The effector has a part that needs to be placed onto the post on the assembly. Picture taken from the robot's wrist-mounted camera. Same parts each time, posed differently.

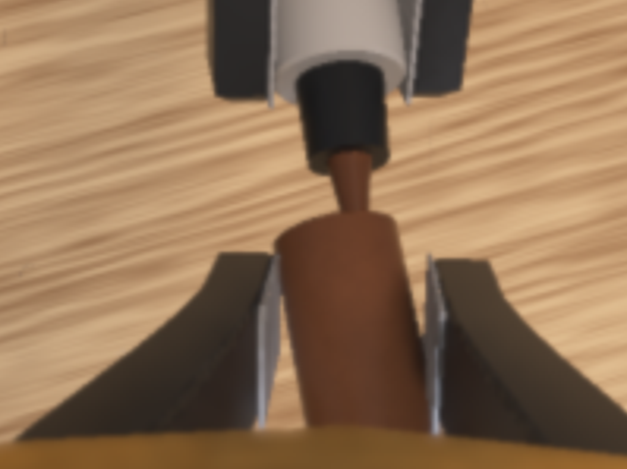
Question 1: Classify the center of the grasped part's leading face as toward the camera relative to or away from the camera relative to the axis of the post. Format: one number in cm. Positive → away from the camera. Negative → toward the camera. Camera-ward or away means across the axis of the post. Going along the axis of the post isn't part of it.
-0.41

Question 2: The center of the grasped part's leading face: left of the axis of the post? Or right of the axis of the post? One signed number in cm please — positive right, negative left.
-0.31
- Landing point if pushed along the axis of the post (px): x=331, y=208
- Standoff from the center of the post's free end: 0.37 cm

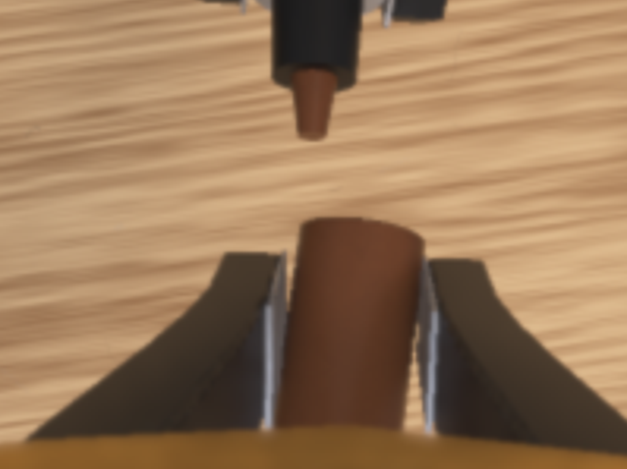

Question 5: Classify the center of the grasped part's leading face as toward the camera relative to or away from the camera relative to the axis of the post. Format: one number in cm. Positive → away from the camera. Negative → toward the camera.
+0.04

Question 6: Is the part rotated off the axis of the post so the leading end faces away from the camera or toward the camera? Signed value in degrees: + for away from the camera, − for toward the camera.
+0.1

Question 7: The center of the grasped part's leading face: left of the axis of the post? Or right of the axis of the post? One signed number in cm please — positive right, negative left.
+0.74
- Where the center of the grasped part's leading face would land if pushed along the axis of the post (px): x=365, y=139
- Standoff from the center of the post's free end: 1.34 cm

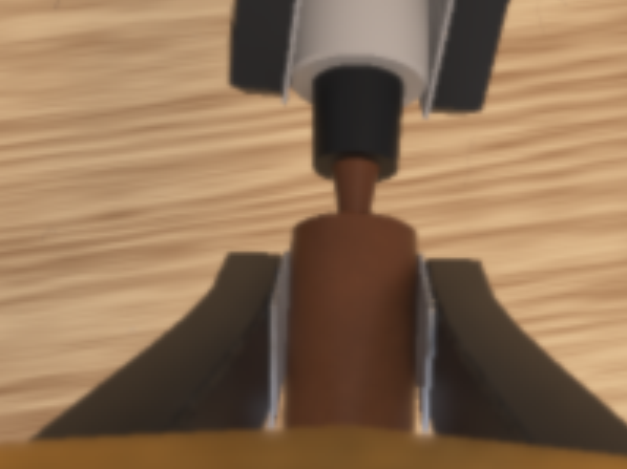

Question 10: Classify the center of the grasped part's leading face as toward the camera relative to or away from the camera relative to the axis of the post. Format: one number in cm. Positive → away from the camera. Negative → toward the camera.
-0.01

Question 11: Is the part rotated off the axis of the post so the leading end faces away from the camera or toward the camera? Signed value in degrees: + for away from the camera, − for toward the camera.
0.0

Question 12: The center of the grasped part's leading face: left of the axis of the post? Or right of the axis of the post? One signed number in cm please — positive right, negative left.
+0.01
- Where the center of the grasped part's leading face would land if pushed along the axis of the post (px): x=354, y=225
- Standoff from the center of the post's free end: 0.11 cm

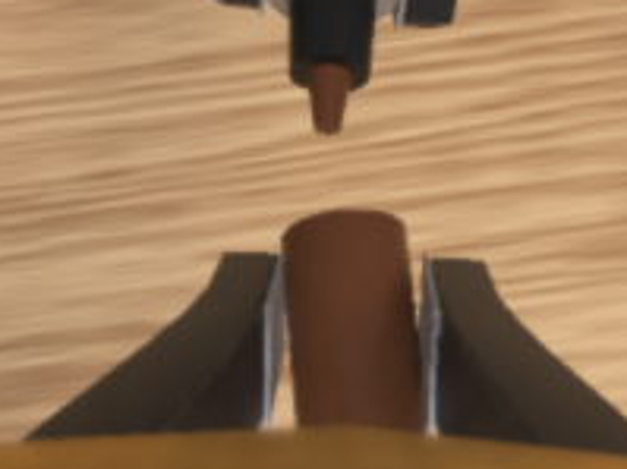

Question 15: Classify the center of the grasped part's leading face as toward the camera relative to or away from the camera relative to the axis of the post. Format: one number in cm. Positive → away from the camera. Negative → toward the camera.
-0.18

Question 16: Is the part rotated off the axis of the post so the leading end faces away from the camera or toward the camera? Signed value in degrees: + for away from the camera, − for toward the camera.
+2.9

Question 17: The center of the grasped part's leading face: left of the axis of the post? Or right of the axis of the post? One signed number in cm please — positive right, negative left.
+0.28
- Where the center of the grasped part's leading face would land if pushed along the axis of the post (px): x=347, y=124
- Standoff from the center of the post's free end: 1.63 cm

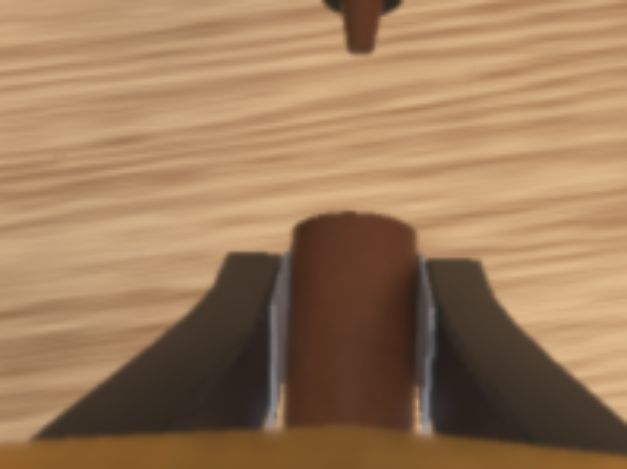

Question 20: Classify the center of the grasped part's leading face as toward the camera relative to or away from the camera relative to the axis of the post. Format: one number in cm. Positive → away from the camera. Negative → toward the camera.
0.00

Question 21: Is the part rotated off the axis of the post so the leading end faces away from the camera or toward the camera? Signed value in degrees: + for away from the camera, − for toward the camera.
0.0

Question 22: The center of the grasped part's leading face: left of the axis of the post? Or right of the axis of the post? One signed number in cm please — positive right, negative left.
0.00
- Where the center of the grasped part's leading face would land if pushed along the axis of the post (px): x=360, y=49
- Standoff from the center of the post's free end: 2.80 cm

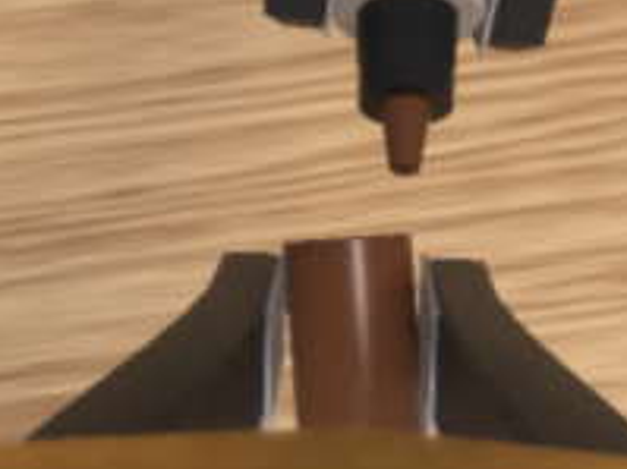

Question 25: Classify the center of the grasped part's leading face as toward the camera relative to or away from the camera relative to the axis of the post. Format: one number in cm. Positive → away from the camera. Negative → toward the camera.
+1.38

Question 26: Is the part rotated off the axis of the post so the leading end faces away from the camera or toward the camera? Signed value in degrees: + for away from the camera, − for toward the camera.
-19.4

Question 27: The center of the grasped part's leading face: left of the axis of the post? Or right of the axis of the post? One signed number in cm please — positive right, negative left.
-0.72
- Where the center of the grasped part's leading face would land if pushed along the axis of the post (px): x=347, y=207
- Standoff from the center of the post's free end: 0.42 cm

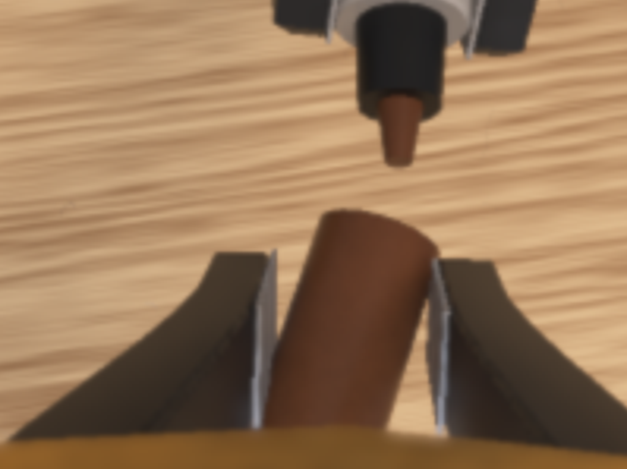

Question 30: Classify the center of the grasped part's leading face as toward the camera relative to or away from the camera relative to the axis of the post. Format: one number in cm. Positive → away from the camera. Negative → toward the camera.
+0.15

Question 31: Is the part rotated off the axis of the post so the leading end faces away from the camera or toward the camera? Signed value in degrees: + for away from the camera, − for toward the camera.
+0.6

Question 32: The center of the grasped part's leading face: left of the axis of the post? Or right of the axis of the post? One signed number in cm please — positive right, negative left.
-0.23
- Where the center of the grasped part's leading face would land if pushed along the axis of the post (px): x=381, y=166
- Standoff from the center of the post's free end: 1.03 cm

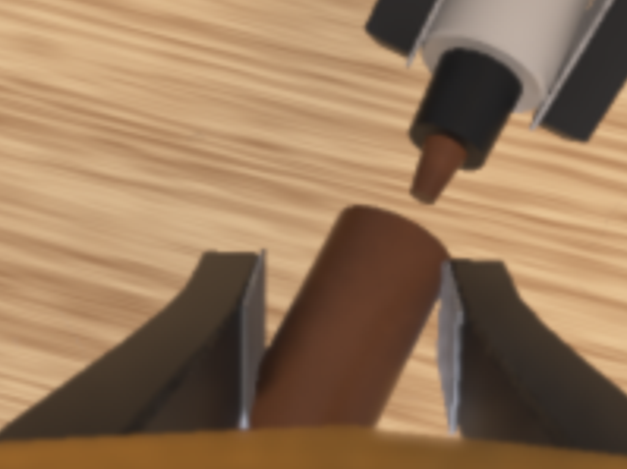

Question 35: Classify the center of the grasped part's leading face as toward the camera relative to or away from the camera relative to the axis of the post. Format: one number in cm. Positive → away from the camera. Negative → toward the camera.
-0.24

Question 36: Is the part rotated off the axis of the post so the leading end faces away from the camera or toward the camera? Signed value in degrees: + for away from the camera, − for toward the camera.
+3.8

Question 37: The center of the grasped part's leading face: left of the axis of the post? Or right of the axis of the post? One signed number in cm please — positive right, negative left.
-0.06
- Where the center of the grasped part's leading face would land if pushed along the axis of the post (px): x=420, y=190
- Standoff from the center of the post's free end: 0.81 cm
